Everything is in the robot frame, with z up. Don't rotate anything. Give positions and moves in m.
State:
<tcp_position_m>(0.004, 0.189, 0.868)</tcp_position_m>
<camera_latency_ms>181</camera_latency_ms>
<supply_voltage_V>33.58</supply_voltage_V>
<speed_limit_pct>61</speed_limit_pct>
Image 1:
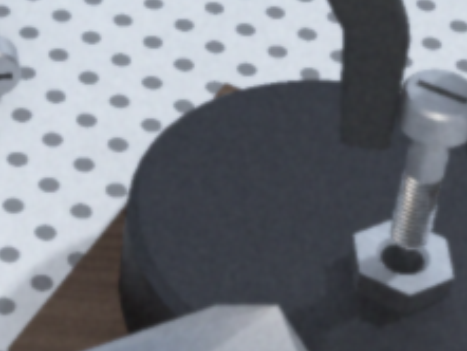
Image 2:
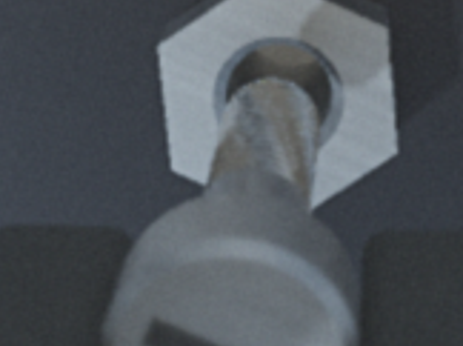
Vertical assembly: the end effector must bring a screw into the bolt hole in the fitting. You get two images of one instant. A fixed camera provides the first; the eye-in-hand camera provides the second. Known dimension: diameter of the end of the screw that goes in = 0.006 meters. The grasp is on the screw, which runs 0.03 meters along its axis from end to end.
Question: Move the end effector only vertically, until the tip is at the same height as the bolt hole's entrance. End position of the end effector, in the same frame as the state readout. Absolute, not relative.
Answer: (0.004, 0.189, 0.864)
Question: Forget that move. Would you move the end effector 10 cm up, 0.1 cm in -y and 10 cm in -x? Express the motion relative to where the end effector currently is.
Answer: (-0.100, -0.001, 0.100)
